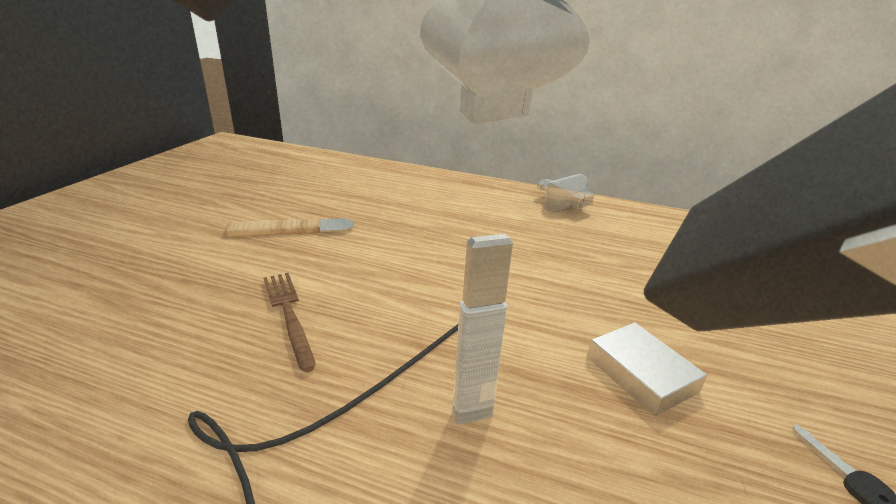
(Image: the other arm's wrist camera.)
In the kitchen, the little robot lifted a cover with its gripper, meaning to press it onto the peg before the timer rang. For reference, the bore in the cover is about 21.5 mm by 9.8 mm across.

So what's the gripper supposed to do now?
Swing the cover's top 11° away from the camera, pivoting on its bottom. Turn it 8° clockwise, as seen from its top. Move the cover 3.5 mm right and 1.0 mm away from the camera. Then push it straight on.
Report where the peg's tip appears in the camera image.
[490, 237]
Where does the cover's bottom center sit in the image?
[494, 113]
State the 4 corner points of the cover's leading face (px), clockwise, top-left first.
[458, 111], [512, 102], [529, 116], [473, 125]
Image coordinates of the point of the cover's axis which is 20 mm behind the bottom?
[500, 60]
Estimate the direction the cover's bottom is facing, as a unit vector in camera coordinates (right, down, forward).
[-0.05, 0.75, 0.65]
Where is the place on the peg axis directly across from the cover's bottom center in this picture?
[503, 113]
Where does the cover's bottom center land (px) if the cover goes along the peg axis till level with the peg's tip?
[482, 237]
